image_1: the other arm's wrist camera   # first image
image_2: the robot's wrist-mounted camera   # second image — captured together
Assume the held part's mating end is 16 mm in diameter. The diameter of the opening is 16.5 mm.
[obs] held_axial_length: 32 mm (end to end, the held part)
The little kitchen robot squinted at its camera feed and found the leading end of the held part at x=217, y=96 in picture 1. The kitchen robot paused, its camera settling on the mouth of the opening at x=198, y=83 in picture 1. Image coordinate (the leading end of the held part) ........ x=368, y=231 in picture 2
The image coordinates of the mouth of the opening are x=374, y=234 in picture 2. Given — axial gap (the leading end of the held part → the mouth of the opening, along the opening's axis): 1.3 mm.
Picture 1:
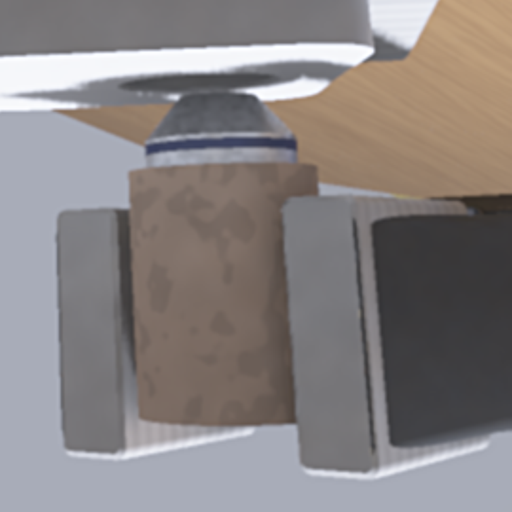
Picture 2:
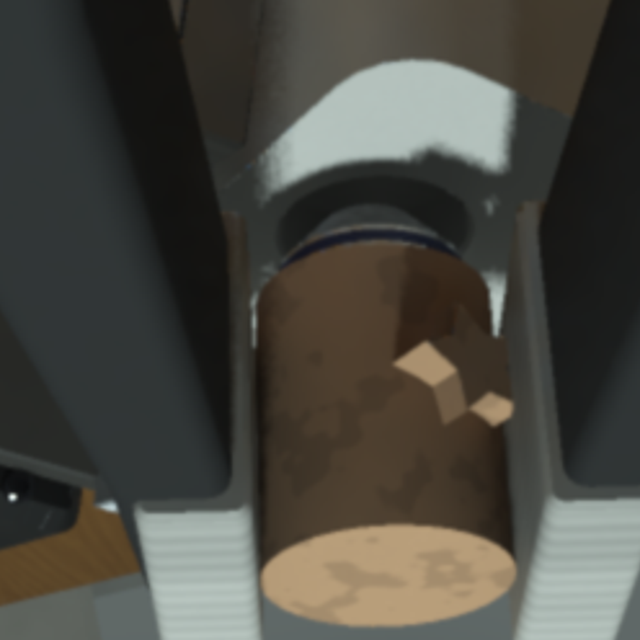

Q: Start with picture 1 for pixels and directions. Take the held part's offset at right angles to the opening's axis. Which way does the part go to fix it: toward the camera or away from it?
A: Toward the camera, 2 mm.
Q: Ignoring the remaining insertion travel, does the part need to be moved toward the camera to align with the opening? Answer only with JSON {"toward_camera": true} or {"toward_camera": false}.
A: {"toward_camera": true}
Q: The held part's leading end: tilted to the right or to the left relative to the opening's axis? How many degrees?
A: 1° right
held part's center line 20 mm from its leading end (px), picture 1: x=229, y=290
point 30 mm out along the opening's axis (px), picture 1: x=218, y=381
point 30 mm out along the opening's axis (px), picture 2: x=392, y=547
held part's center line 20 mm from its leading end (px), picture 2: x=379, y=439
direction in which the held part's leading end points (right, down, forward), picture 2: [-0.01, -0.87, 0.49]
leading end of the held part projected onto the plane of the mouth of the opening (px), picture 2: x=367, y=218
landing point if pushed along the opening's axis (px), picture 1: x=216, y=84
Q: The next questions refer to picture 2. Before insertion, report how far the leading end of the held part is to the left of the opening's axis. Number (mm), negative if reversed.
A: 1
